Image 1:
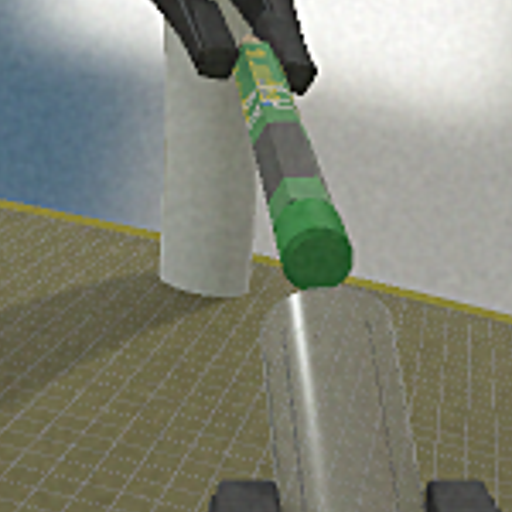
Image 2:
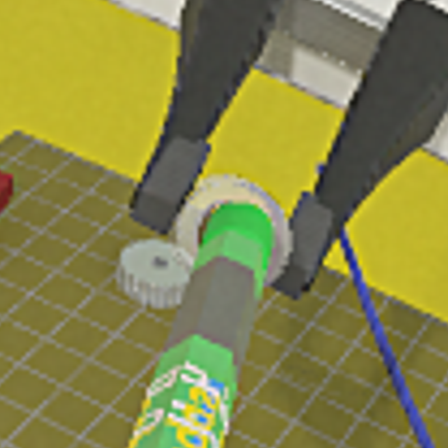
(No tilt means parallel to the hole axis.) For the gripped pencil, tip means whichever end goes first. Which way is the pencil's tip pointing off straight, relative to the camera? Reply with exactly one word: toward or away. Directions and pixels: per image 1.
toward
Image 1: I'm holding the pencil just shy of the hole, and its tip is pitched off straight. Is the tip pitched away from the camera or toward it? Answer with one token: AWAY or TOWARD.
TOWARD
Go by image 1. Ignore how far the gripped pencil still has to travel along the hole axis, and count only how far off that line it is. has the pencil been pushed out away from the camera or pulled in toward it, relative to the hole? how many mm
pulled in toward the camera, 1.7 mm
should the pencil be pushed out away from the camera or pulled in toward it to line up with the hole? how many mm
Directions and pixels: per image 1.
pushed out away from the camera, 1.7 mm
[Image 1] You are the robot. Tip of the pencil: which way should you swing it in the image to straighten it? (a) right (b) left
b
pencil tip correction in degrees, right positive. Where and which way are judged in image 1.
-3.9
